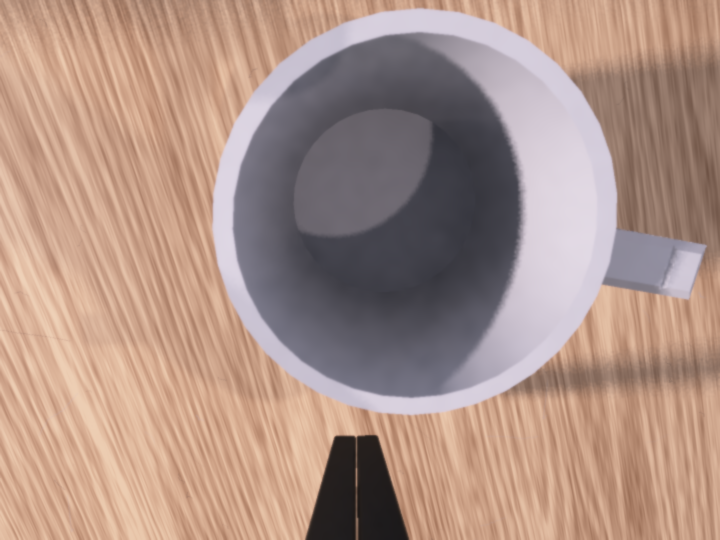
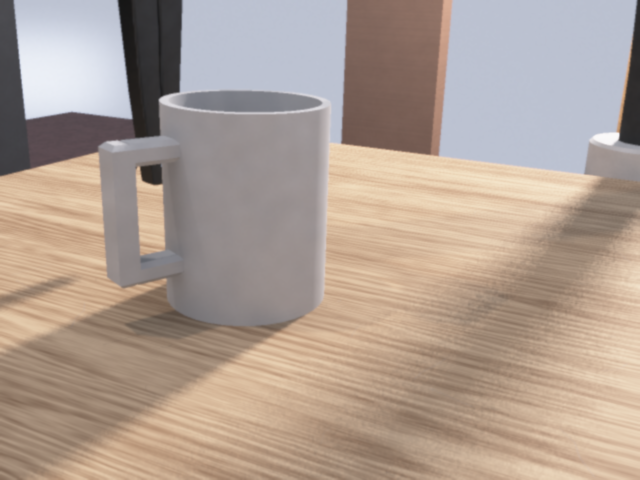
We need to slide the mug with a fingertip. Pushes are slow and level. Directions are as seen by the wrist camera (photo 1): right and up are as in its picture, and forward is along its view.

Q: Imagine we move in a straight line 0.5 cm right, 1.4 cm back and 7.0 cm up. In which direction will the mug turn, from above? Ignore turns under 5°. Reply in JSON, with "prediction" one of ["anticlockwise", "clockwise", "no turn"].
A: {"prediction": "clockwise"}

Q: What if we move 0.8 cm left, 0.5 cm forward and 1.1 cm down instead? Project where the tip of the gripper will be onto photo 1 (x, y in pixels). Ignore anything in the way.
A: [330, 474]

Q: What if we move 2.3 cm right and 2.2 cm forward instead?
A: [418, 423]
